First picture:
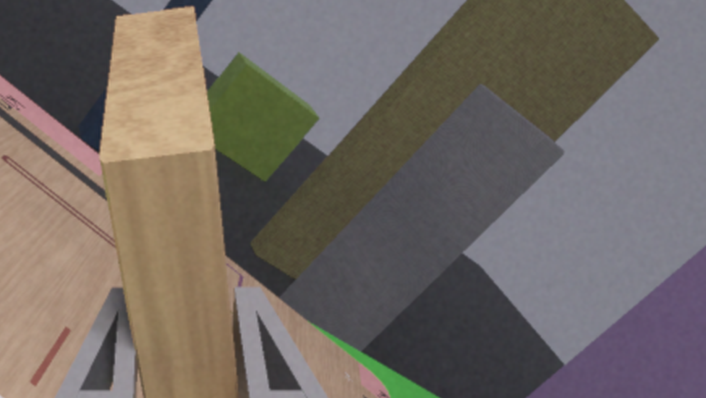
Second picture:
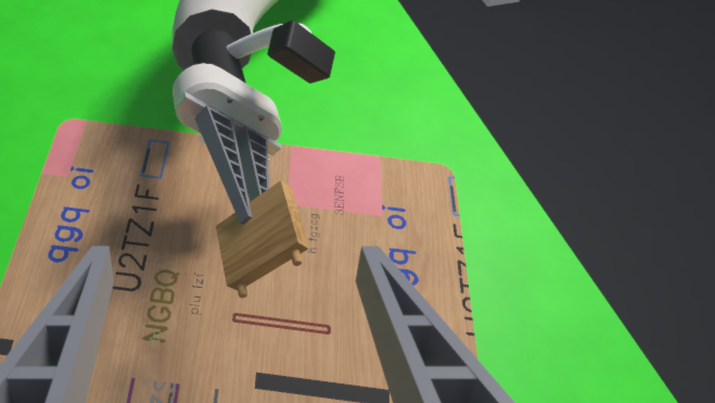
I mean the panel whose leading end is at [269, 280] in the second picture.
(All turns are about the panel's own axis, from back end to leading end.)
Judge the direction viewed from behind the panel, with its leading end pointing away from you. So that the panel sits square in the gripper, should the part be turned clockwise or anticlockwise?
clockwise
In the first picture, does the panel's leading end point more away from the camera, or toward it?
away
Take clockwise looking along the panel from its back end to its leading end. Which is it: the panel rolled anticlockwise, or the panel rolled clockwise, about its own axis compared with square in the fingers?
anticlockwise
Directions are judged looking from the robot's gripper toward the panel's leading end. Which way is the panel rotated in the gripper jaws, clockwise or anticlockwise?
anticlockwise
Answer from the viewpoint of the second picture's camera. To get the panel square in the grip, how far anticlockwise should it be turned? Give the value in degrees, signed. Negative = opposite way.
7
